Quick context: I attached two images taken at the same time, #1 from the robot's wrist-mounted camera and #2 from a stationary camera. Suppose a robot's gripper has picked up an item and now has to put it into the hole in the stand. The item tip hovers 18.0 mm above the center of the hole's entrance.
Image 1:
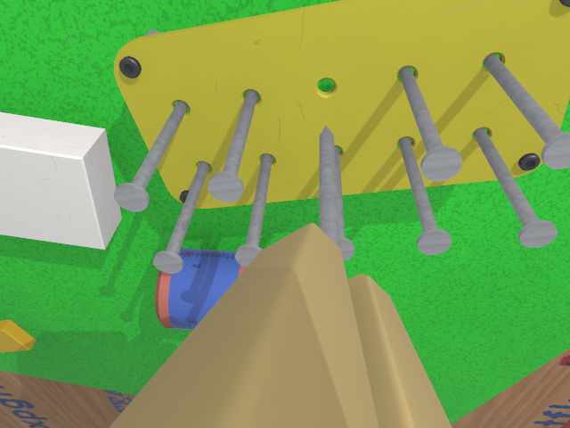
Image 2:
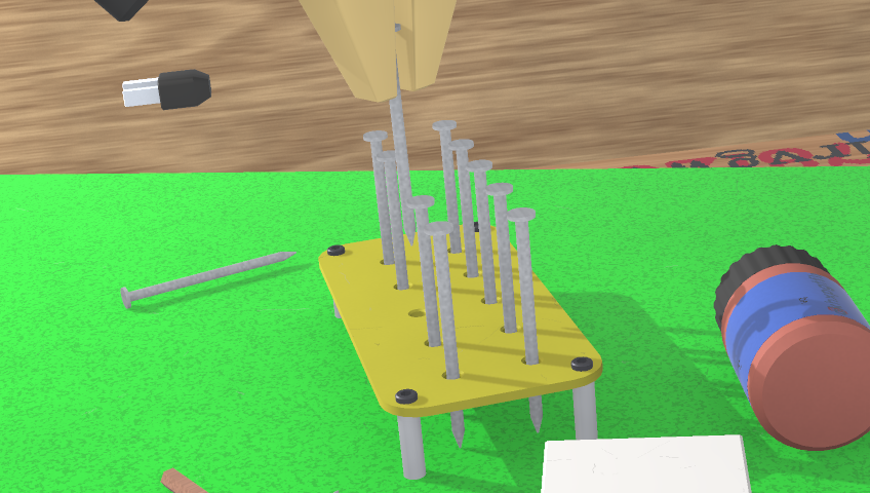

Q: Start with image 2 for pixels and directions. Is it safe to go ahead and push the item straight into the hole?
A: Yes. It's lined up and straight, so slide it straight in.
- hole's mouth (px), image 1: (326, 88)
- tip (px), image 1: (326, 126)
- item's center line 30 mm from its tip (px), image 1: (329, 227)
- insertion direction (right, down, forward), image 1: [0.07, -0.67, 0.74]
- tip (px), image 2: (411, 245)
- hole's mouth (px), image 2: (418, 312)
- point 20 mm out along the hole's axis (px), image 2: (410, 237)
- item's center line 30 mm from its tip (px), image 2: (398, 127)
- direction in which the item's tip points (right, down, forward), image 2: [0.10, 0.93, 0.36]
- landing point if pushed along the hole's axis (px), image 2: (419, 313)
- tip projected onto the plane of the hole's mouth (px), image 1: (325, 88)
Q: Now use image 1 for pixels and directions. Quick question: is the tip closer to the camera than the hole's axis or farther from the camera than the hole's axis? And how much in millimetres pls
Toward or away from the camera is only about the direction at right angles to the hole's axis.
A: 0 mm
